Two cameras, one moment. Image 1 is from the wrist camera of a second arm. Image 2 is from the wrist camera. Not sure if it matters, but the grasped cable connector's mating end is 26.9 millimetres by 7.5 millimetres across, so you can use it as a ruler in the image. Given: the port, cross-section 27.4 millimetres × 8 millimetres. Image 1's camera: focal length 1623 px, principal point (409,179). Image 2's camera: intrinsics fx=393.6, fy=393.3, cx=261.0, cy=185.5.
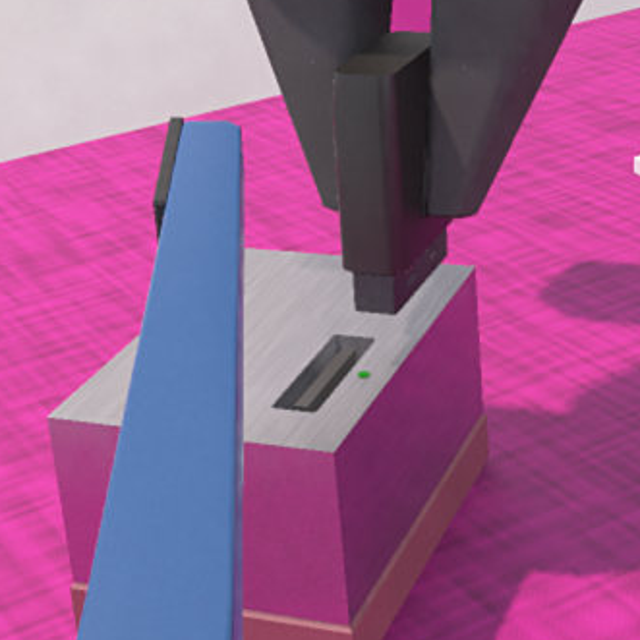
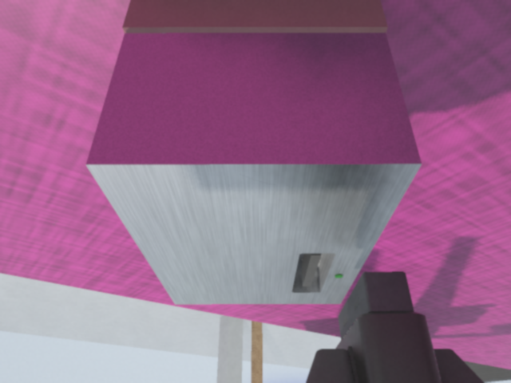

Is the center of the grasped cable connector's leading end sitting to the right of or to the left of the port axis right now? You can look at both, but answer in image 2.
Right

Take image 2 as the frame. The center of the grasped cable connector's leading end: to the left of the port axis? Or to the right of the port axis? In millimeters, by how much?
11.6 mm right

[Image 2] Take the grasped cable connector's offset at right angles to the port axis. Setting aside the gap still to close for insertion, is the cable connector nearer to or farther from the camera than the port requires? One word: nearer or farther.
nearer

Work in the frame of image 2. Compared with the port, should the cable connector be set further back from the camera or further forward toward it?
Further back
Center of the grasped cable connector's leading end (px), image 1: (403,282)
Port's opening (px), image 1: (325,371)
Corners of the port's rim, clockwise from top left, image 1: (334,334), (377,338), (316,413), (269,407)
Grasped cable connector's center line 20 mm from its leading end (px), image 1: (397,171)
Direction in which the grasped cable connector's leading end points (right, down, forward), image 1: [0.05, 0.94, 0.33]
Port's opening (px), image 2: (311,275)
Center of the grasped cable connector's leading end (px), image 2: (367,296)
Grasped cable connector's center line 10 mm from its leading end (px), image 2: (375,349)
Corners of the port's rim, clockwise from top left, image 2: (299,253), (336,253), (320,292), (291,292)
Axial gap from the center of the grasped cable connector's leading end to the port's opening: 10.1 mm
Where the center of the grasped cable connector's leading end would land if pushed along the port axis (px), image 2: (360,249)
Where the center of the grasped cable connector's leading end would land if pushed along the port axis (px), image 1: (407,336)

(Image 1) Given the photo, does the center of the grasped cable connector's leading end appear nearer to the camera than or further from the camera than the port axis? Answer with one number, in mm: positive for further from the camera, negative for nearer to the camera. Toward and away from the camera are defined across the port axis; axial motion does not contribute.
10.9

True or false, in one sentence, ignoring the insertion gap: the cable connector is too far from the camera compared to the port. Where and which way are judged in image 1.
True, it is too far from the camera.
